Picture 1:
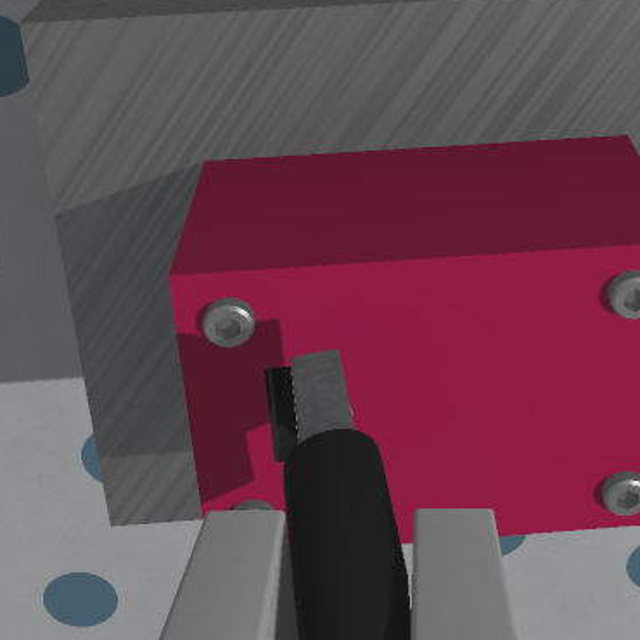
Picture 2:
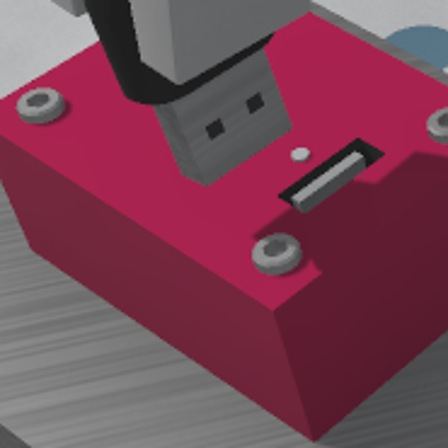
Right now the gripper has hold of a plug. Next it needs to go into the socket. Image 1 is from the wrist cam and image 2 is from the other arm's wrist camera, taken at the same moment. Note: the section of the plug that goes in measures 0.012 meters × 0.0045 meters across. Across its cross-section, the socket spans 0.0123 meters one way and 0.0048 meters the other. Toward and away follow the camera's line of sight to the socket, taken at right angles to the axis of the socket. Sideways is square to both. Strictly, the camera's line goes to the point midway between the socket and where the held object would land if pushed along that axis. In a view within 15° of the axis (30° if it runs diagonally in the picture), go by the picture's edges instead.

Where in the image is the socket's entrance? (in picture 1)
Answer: x=292, y=414
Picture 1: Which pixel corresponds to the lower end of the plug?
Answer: x=319, y=402
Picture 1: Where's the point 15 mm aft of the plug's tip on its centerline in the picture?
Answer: x=340, y=539
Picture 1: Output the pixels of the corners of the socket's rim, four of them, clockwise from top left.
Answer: x=264, y=368, x=311, y=365, x=319, y=459, x=274, y=462
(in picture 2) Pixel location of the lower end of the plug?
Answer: x=238, y=152
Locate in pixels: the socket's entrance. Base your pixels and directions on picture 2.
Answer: x=332, y=174
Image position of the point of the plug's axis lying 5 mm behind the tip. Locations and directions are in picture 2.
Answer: x=224, y=115
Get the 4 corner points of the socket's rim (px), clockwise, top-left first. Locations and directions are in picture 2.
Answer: x=275, y=196, x=357, y=137, x=386, y=153, x=305, y=213
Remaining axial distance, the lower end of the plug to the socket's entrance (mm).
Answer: 7.6 mm
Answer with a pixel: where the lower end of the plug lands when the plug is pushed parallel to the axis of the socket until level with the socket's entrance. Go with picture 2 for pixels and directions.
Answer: x=253, y=201
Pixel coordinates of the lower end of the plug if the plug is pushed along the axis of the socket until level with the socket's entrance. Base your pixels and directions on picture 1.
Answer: x=322, y=347
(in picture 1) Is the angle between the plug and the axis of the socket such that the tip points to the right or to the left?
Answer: Left
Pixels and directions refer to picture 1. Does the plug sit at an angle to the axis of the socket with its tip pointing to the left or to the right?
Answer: Left
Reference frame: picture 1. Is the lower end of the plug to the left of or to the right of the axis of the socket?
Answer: Right
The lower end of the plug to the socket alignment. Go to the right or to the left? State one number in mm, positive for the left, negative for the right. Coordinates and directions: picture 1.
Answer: 2.5
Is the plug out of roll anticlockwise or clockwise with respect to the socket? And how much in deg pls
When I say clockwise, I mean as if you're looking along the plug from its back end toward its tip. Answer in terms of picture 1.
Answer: 0°
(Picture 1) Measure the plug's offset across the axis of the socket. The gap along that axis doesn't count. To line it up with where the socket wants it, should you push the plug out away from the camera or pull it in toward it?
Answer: Push out
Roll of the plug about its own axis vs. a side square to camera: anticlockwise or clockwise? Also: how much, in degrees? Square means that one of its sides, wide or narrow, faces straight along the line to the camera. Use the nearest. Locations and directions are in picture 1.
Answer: 3° clockwise
